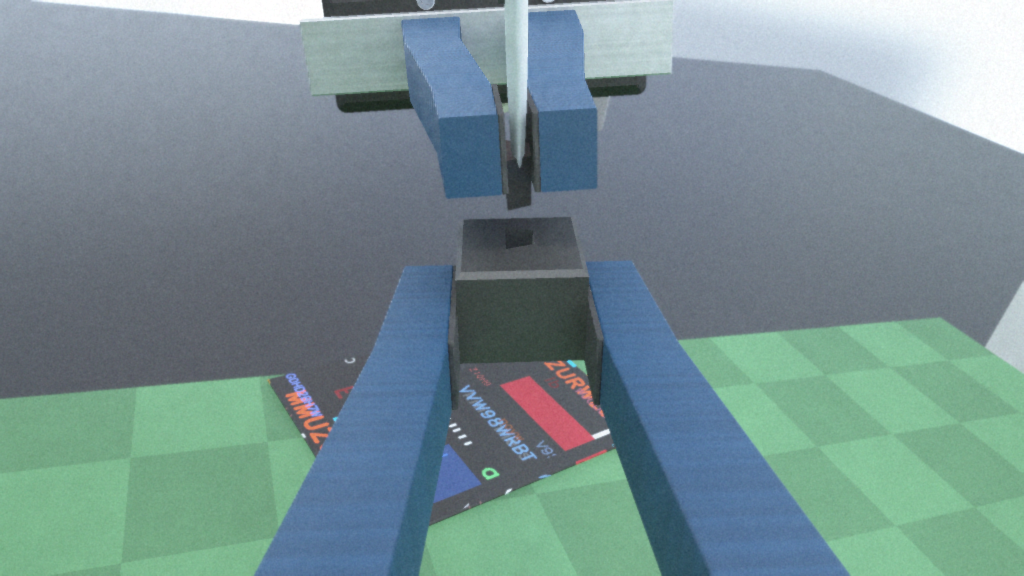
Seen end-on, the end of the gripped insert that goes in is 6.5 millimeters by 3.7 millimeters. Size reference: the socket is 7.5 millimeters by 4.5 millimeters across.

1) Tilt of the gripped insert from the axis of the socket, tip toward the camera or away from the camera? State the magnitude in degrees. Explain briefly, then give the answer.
Tip at (518, 199)
20 mm back along its center line: (516, 75)
If it were straight, that would be at (517, 69)
The difference has a component of 5.2 px toward the camera
At about 1.94 px/mm, that's 5.2 / 1.94 = 2.7 mm
Its tail end leans asin(2.7 / 20) = 8° that way, so its tip points away from the camera
Answer: 8 degrees away
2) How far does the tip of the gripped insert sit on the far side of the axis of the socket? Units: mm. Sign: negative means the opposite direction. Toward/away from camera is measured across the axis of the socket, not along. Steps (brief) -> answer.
Tip at (518, 199), socket at (519, 237)
Gap along the axis ≈ 6.0 mm
Pushed straight in, it lands at (518, 233)
Its miss has a component of 3.9 px away from the camera
Scale that way ≈ 2.9 px/mm
Offset = 3.9 / 2.9 = 1.3 mm
Answer: 1.3
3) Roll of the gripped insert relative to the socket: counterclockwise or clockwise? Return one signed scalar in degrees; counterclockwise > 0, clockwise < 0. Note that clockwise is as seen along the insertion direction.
2
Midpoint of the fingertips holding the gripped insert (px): (520, 154)
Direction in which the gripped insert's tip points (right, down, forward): [0.01, 0.78, 0.63]
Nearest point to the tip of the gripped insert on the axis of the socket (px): (519, 202)
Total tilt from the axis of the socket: 8 degrees
